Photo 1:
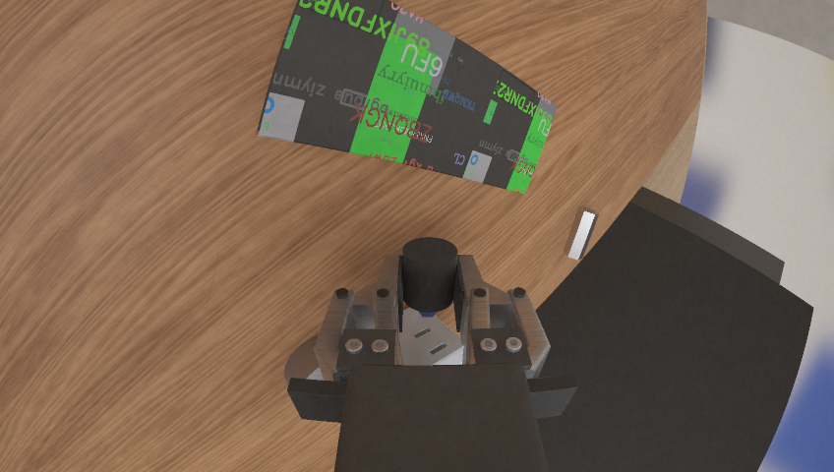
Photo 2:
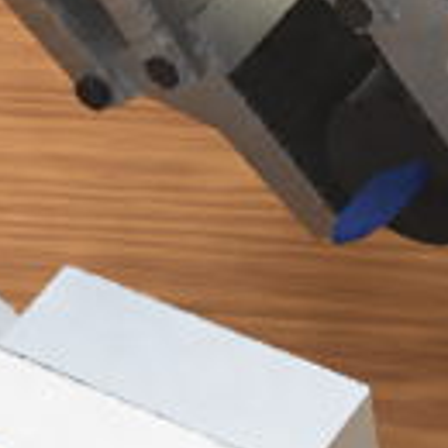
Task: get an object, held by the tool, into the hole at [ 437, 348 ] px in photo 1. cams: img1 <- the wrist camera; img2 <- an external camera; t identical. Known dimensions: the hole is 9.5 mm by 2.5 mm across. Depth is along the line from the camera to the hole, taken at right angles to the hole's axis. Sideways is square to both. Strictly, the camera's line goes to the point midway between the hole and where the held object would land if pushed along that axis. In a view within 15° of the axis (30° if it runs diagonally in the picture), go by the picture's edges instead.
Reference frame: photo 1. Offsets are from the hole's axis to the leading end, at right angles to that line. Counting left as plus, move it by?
-6.0 mm

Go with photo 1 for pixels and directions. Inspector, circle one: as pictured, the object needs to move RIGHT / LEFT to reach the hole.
Right

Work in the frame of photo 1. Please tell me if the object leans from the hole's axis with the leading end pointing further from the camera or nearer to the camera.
Nearer

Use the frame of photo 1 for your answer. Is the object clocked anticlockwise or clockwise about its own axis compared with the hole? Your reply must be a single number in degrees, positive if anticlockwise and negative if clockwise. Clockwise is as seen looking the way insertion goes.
-37

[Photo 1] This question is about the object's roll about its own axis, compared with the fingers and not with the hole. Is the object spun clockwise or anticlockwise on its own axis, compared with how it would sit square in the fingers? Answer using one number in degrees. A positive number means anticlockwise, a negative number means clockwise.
-1
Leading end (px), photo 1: (427, 316)
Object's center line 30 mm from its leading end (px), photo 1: (429, 264)
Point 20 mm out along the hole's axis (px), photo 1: (439, 322)
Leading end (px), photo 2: (346, 238)
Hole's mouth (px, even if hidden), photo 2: (259, 380)
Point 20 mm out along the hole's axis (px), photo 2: (358, 255)
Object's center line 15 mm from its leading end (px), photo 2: (418, 158)
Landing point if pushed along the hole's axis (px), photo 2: (228, 387)
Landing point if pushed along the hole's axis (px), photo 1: (426, 348)
